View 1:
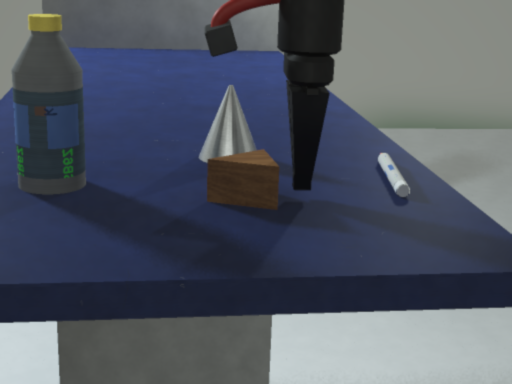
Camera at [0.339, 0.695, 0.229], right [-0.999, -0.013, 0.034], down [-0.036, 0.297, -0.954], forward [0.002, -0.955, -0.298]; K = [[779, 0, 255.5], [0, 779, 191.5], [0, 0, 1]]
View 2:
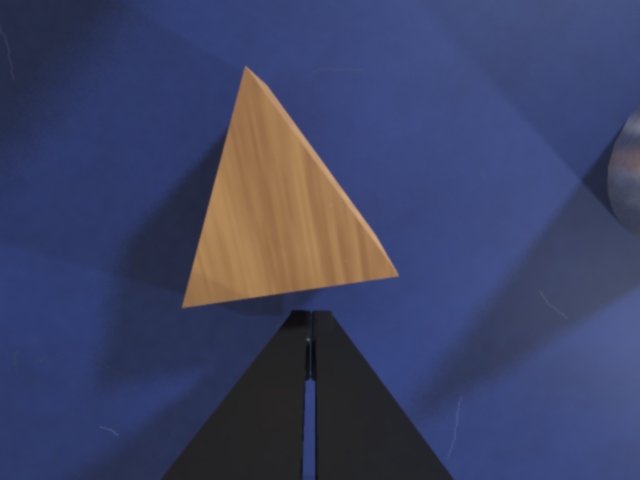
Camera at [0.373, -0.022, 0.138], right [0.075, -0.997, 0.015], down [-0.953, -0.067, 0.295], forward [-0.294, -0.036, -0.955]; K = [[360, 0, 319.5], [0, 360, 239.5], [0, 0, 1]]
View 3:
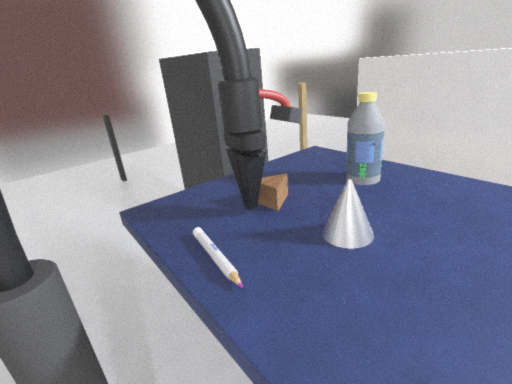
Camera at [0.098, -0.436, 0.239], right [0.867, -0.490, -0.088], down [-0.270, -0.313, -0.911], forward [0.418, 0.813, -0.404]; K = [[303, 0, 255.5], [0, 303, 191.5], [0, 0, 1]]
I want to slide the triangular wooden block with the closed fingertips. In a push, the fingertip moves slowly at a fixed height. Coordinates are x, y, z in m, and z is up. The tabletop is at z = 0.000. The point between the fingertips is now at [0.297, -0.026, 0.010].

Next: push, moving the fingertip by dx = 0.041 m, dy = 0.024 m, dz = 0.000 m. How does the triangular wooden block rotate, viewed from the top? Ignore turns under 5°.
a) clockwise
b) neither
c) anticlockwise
a

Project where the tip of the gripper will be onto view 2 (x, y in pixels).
[252, 226]

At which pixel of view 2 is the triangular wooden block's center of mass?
[282, 209]

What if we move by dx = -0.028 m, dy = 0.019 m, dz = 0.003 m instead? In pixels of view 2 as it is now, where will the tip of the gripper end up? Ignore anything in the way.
[261, 389]

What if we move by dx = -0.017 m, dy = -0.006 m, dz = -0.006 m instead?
[323, 355]
